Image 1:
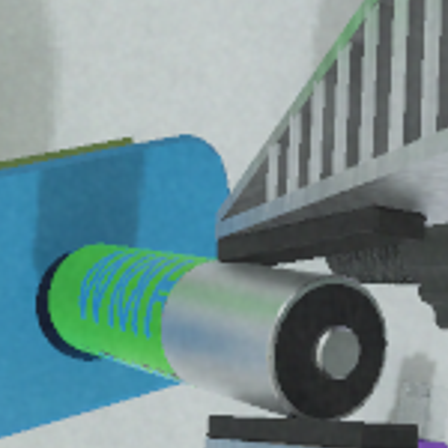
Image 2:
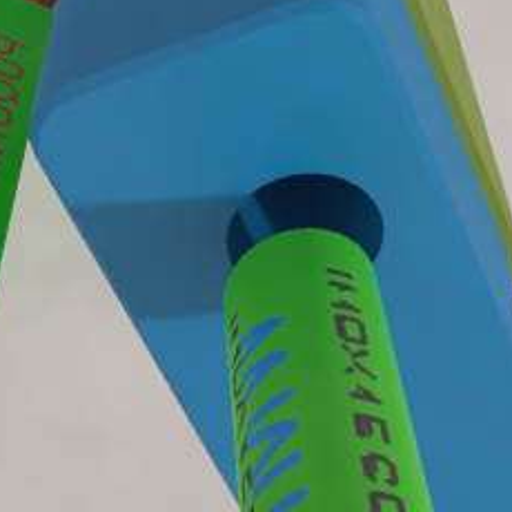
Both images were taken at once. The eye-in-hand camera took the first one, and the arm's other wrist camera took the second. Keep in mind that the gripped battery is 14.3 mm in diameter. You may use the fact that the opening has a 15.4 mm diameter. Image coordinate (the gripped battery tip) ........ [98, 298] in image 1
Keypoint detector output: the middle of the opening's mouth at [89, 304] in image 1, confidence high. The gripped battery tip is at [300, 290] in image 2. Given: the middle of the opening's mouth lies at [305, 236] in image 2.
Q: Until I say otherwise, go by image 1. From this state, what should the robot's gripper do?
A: Swing the gripped battery's rear end 3 deg up in the image and 5 deg closer to the camera, pivoting on its tip. Move the gripped battery 0.9 mm down in the image and 1.1 mm farther from the camera. Then slide it straight in.
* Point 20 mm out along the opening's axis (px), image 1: [150, 310]
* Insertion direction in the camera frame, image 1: [-0.46, -0.06, 0.89]
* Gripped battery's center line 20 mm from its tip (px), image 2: [329, 477]
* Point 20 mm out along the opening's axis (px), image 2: [320, 421]
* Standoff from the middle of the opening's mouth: 5.4 mm
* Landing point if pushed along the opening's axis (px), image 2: [296, 246]
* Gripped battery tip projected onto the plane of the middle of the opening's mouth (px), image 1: [83, 296]
